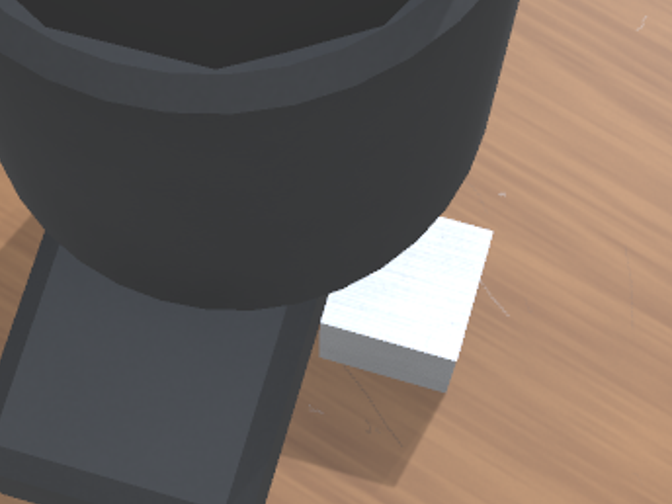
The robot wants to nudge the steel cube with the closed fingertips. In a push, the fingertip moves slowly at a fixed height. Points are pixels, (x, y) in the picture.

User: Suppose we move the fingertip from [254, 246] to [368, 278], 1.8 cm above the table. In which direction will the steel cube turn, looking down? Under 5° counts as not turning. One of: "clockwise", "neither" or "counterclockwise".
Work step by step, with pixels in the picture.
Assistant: In the picture, it goes mostly right.
The center of mass is at [403, 296]. Projected to the push's height, it's at [405, 288].
The push's line passes through the center of mass.
Pushing right, through the center of mass, slides it with almost no turn.
Answer: neither
